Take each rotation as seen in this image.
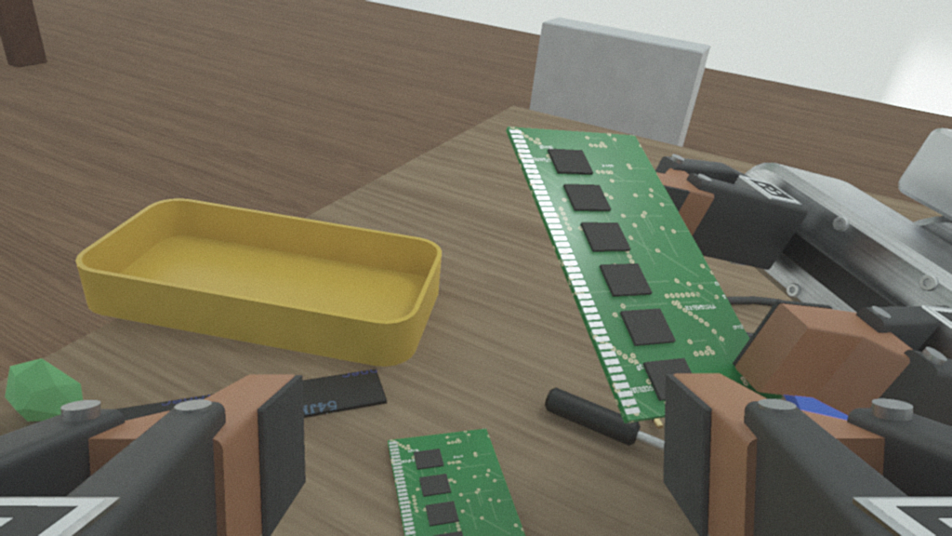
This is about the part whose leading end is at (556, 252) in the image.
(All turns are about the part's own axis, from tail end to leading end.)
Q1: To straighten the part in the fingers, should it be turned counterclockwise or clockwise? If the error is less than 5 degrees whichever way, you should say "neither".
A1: counterclockwise
